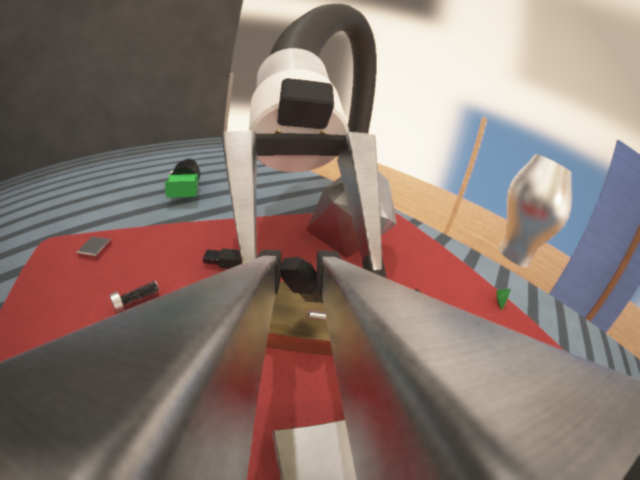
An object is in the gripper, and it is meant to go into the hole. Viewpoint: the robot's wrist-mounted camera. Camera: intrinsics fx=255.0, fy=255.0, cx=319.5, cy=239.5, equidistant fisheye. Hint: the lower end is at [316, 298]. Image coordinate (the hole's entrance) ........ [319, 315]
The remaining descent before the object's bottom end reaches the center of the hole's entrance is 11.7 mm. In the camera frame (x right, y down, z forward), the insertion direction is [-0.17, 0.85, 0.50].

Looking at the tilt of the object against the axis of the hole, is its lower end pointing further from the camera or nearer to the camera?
Further
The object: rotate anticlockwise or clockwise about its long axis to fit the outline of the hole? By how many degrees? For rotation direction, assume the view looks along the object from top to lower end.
Anticlockwise, 18°
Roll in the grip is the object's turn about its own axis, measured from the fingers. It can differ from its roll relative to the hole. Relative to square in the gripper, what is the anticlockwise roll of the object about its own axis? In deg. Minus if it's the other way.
-20
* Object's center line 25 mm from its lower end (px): [294, 269]
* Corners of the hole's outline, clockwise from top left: [308, 310], [330, 313], [330, 319], [307, 316]
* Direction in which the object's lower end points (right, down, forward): [0.37, 0.67, 0.64]
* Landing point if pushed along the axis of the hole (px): [313, 314]
